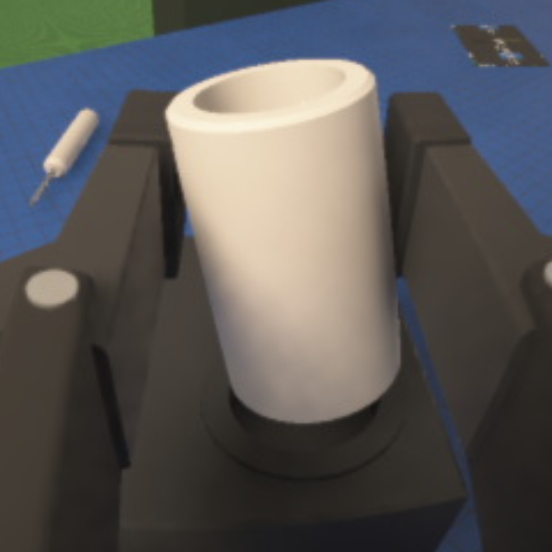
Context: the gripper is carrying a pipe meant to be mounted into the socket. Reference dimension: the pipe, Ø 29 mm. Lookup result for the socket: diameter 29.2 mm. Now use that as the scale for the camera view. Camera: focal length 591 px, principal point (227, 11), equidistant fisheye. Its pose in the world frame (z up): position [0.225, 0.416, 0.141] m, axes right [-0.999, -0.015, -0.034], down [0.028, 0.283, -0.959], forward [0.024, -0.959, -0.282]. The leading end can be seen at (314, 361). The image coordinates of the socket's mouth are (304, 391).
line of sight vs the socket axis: 37°

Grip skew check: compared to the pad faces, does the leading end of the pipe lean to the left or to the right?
right

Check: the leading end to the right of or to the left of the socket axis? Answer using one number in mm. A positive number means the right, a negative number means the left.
+1.3

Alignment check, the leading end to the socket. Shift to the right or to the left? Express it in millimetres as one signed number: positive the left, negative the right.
+1.3

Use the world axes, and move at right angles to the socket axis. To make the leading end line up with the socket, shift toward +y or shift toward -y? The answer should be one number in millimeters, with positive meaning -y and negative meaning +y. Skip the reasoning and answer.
+5.2
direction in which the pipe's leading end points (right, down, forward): [0.18, 0.98, 0.13]
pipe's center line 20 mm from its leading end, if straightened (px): (321, 278)
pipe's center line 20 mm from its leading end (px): (299, 268)
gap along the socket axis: 15.6 mm

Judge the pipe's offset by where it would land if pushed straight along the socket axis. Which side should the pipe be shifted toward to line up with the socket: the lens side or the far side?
the far side

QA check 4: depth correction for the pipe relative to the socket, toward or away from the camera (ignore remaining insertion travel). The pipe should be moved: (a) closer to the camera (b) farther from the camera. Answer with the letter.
b
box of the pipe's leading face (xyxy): [230, 310, 400, 422]
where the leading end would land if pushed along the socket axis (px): (309, 411)
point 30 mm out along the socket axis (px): (313, 282)

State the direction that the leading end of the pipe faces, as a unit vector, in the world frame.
[-0.15, 0.15, -0.98]

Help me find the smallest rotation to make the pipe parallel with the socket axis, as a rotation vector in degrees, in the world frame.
[-9, -9, 0]

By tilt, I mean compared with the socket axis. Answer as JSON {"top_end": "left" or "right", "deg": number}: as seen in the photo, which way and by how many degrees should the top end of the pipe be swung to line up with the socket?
{"top_end": "right", "deg": 10}

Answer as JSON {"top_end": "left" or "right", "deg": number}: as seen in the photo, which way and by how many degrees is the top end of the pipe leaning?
{"top_end": "left", "deg": 10}

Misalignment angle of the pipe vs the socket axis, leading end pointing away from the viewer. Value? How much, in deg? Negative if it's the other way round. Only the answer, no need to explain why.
-7

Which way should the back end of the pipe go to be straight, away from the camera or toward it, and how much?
Toward the camera, 7 degrees.
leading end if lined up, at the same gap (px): (309, 340)
